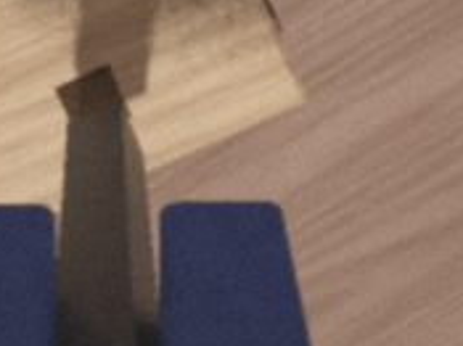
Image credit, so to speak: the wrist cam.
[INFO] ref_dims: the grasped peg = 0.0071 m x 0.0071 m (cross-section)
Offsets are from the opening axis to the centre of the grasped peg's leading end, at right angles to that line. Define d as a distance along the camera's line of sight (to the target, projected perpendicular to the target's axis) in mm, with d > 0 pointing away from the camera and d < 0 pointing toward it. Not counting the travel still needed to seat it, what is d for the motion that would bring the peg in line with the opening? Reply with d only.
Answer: -2
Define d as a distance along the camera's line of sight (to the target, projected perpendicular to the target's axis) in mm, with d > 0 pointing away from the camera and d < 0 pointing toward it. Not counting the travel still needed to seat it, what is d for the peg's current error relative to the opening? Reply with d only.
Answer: 2
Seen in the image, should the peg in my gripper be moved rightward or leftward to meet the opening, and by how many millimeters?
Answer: Leftward, 1 mm
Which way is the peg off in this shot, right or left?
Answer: It's off to the right.
